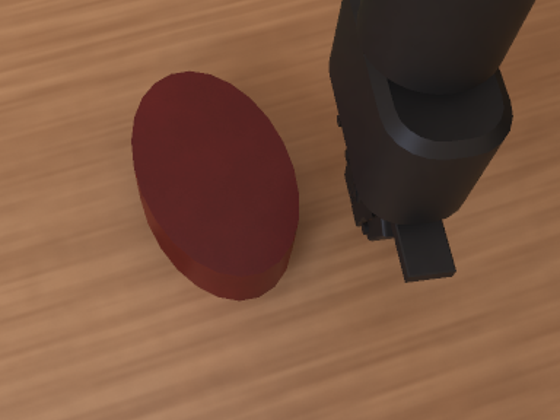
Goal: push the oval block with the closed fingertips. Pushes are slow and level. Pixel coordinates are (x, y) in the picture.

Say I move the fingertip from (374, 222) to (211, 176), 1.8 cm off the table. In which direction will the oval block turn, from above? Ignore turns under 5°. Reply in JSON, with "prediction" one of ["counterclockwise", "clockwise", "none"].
{"prediction": "none"}
